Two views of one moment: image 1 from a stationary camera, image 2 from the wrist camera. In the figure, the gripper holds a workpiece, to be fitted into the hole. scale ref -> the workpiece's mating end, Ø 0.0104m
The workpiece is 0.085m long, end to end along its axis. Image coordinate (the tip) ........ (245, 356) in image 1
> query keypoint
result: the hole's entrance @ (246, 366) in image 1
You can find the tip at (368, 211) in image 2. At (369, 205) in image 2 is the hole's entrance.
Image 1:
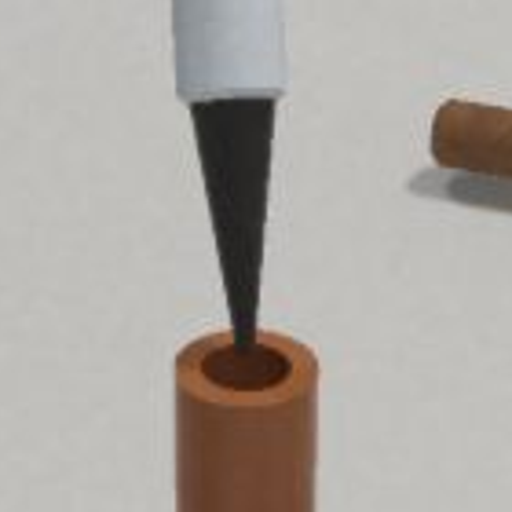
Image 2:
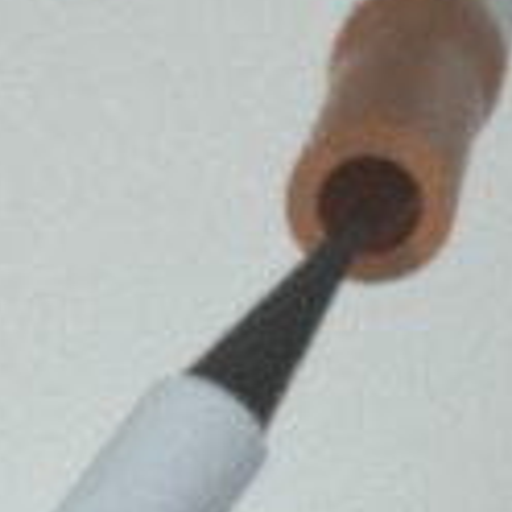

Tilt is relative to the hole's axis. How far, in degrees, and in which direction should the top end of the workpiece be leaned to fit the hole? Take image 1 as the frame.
3° to the right
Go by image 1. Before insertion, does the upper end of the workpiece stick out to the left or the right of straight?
left
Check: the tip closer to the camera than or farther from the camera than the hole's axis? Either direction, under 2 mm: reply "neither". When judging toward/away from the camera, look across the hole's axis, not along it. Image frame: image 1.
neither
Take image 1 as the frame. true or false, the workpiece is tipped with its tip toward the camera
true
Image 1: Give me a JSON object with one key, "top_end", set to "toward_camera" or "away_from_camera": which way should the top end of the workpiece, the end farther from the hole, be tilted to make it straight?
{"top_end": "toward_camera"}
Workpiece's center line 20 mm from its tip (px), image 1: (236, 186)
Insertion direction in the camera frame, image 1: [-0.03, 0.84, 0.54]
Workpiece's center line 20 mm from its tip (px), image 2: (266, 347)
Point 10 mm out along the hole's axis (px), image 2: (356, 243)
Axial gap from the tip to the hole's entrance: 1.6 mm
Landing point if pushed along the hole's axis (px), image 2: (370, 205)
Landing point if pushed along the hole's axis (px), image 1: (245, 367)
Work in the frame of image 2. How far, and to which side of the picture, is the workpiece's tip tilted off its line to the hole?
15° to the right
